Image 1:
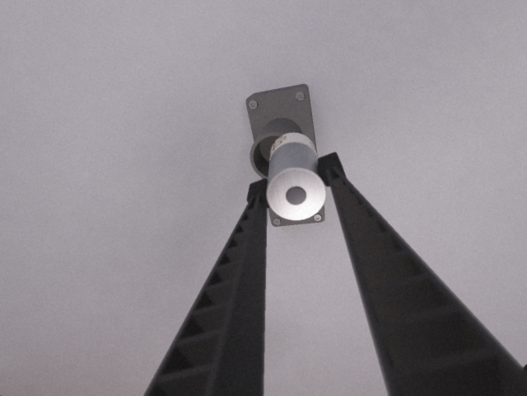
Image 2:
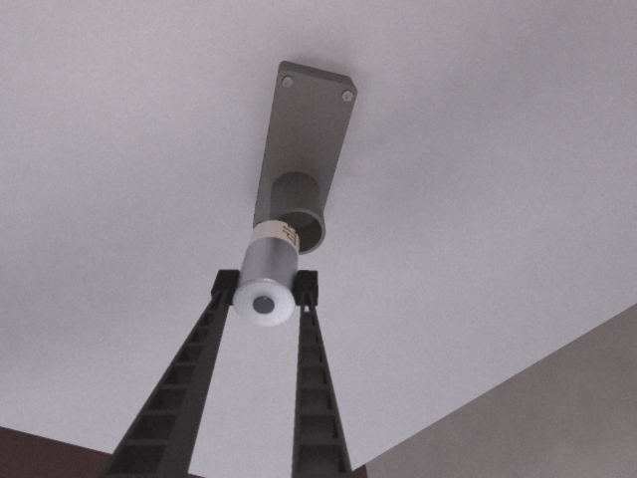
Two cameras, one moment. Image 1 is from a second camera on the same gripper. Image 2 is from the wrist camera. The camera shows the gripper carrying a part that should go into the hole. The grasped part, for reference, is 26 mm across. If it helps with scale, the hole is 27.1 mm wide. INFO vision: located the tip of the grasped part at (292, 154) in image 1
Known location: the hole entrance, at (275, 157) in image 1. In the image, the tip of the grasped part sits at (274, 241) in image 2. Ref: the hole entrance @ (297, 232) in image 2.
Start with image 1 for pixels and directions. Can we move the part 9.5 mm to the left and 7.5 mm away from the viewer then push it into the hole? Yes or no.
No. Tilt the part's tail end 6 degrees to the left, pivoting on its leading end. Then make that move, and push it straight in.
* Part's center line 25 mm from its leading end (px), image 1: (294, 172)
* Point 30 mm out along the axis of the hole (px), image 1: (268, 175)
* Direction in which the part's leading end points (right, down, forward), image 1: [0.04, -0.47, 0.88]
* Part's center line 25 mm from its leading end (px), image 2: (269, 269)
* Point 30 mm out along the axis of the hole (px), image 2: (298, 268)
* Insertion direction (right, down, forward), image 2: [-0.08, -0.59, 0.81]
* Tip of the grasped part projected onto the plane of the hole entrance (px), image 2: (274, 233)
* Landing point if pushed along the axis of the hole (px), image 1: (293, 150)

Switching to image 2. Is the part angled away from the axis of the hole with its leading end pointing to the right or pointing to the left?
Right

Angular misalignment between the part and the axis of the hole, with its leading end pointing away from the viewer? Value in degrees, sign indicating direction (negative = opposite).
+5
